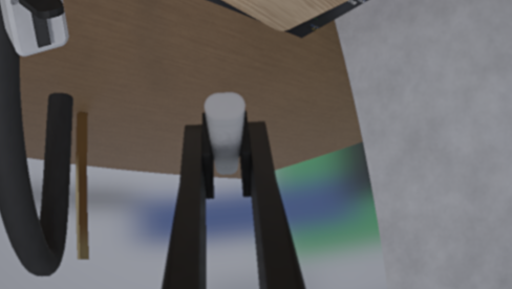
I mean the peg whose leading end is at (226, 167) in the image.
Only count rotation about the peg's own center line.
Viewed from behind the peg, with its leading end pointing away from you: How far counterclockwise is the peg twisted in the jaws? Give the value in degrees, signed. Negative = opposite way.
0.0
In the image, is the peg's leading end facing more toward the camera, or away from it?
Away
